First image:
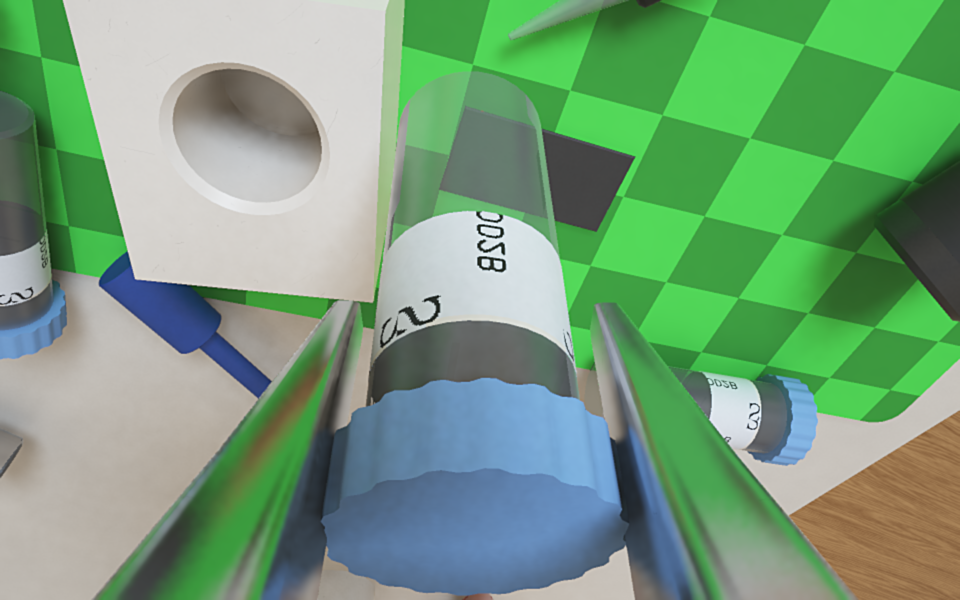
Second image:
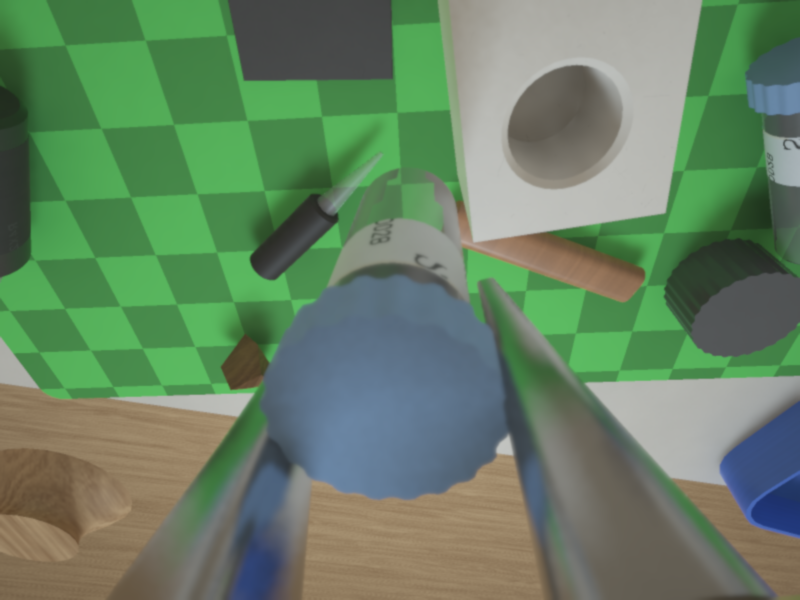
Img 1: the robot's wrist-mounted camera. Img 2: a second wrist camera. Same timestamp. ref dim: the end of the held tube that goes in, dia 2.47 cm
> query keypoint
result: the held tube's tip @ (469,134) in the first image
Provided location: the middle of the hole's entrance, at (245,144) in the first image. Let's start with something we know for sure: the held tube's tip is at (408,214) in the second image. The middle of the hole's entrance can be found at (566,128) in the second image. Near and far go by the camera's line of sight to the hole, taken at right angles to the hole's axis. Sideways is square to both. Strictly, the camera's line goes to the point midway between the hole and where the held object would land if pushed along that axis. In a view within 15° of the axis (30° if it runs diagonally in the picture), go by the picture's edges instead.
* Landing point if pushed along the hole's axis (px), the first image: (470,113)
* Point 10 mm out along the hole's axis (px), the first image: (231,171)
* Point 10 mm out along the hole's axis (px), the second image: (578,142)
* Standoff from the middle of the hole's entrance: 8.2 mm
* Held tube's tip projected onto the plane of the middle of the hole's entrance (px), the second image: (407,200)
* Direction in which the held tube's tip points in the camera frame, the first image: [-0.02, -0.74, 0.67]
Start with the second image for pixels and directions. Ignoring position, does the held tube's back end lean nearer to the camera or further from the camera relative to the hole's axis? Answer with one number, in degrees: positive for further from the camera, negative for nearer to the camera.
-7
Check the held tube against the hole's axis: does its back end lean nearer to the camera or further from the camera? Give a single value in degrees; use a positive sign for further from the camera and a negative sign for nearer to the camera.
-7
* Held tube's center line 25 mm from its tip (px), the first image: (471,230)
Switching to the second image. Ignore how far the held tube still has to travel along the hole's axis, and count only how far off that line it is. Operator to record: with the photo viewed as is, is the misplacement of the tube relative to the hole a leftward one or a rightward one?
Leftward
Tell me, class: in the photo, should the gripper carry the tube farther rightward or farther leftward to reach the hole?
It should carry it farther rightward.
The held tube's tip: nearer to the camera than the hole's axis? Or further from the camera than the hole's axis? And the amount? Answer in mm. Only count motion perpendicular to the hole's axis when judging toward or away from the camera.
1.6 mm further
